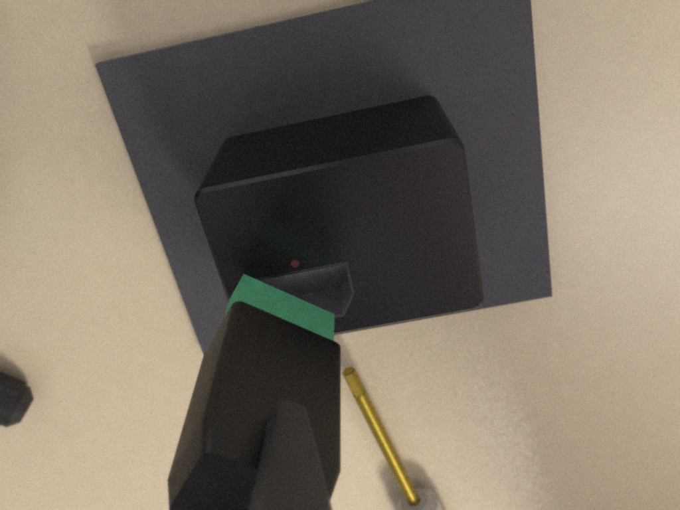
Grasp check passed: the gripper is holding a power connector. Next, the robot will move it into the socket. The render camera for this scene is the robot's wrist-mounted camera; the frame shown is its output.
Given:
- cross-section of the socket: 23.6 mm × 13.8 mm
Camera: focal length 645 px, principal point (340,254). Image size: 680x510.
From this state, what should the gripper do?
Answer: Tilt the power connector's rear end 3° toward the camera, pivoting on its tip. Turn it 40° counterclockwise, as seen from its rear end. Move the power connector 6 mm right. Then guide it straight in.
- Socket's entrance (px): (304,296)
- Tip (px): (277,314)
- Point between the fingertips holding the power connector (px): (257,457)
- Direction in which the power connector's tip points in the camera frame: [0.00, -0.50, 0.87]
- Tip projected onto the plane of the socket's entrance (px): (280,293)
